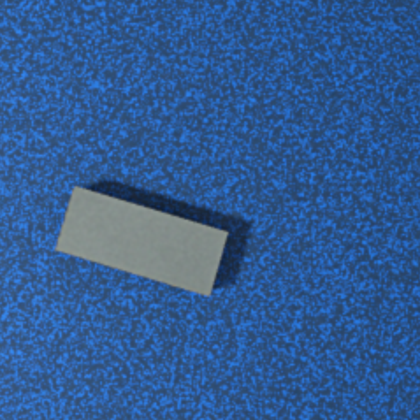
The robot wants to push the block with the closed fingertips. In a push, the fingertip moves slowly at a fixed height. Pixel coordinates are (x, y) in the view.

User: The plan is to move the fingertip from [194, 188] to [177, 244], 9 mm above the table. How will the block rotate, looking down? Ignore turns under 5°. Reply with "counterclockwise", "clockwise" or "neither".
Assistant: clockwise
